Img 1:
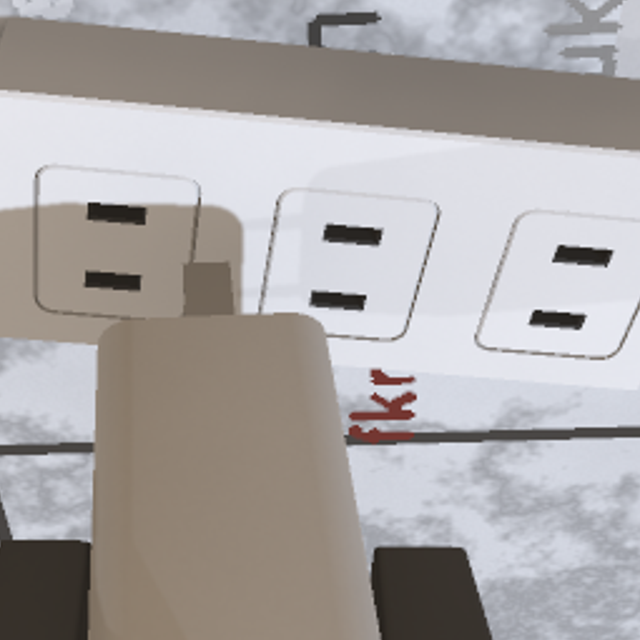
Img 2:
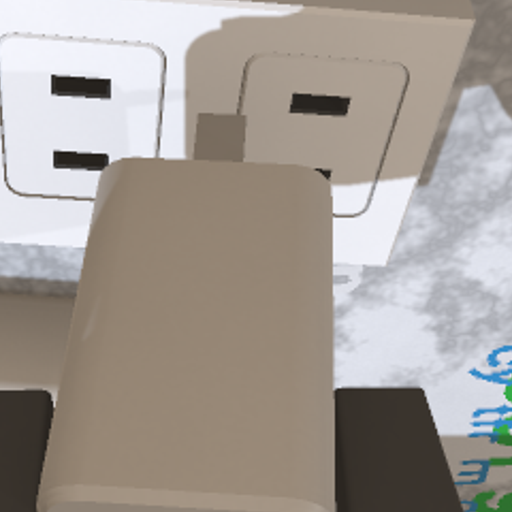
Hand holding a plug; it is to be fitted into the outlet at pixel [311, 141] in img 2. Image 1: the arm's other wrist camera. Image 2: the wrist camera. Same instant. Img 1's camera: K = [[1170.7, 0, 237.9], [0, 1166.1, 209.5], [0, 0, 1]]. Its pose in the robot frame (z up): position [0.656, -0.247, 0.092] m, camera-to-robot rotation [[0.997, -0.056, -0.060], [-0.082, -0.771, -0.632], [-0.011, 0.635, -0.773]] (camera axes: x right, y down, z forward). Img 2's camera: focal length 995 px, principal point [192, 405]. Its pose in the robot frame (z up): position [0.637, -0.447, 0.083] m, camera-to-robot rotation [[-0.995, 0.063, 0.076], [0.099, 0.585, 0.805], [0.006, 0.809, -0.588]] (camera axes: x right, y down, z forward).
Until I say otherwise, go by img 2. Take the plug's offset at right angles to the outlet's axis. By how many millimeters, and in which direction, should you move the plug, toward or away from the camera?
4.7 mm away from the camera
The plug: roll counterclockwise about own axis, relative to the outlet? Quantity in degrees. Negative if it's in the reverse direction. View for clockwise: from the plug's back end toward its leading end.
6
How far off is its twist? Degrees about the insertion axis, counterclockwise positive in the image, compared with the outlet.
+6
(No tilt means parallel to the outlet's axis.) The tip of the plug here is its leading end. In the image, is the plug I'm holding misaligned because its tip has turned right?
Yes
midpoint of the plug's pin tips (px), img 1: [206, 299]
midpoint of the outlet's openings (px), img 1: [114, 248]
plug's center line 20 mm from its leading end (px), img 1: [214, 409]
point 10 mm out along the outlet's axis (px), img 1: [107, 297]
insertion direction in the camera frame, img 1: [0.01, -0.63, 0.77]
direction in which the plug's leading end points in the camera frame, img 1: [-0.07, -0.63, 0.77]
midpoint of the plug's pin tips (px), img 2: [221, 155]
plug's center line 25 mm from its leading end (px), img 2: [209, 291]
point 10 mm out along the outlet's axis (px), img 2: [316, 189]
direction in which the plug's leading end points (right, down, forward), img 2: [0.08, -0.81, 0.58]
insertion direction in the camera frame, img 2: [-0.01, -0.81, 0.59]
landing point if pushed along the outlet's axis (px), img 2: [220, 124]
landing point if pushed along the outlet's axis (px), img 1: [207, 266]
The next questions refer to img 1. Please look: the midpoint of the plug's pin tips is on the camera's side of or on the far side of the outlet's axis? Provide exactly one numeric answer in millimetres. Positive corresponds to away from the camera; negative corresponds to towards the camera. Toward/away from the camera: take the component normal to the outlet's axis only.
2.0
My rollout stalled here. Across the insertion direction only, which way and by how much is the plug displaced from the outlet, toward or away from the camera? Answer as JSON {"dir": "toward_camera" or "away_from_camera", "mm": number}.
{"dir": "away_from_camera", "mm": 2.0}
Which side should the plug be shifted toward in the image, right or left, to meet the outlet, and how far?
Left, 13.3 mm
